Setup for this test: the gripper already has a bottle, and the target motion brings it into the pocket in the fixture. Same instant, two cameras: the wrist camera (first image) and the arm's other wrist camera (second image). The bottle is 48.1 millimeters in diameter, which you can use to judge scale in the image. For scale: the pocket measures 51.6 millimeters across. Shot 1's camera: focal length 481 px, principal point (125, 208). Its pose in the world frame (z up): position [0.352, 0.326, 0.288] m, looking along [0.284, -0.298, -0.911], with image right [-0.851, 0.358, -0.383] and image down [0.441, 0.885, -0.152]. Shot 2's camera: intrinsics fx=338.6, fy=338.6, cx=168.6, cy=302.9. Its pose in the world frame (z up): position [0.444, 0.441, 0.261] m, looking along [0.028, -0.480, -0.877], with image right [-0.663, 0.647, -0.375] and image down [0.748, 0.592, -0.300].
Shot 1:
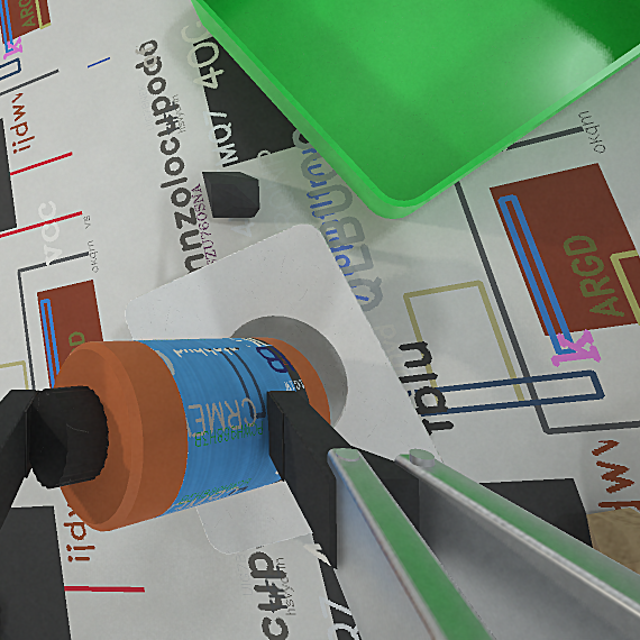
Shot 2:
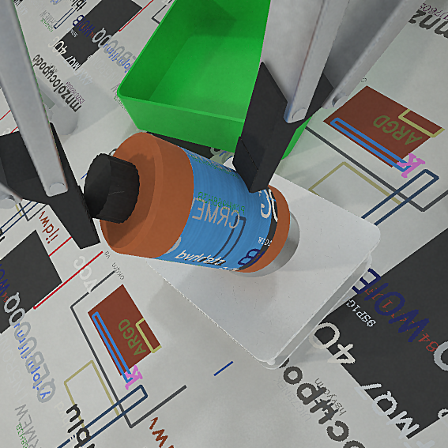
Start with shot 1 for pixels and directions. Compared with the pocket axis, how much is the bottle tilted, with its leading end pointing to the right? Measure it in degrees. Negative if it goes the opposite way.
32
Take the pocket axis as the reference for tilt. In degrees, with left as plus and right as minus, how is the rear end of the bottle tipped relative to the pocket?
+32°
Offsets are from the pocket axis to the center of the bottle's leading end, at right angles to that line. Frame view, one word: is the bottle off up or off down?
down
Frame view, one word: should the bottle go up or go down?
up
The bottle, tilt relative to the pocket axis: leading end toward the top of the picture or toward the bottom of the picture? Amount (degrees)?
2° down
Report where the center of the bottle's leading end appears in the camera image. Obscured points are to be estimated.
(274, 403)
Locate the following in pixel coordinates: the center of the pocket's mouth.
(279, 379)
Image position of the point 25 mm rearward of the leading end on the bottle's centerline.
(228, 410)
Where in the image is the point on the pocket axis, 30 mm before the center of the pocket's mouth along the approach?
(271, 394)
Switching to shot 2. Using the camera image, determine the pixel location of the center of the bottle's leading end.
(253, 229)
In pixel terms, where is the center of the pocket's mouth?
(254, 237)
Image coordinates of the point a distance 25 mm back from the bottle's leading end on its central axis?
(221, 220)
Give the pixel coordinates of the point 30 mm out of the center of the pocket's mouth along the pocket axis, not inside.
(245, 211)
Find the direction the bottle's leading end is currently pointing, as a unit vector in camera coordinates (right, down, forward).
[0.79, 0.04, 0.61]
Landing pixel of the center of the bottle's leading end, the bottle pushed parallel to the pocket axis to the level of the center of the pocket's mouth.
(258, 245)
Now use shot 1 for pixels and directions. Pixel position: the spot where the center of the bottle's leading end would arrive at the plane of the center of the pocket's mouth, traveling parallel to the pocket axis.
(279, 393)
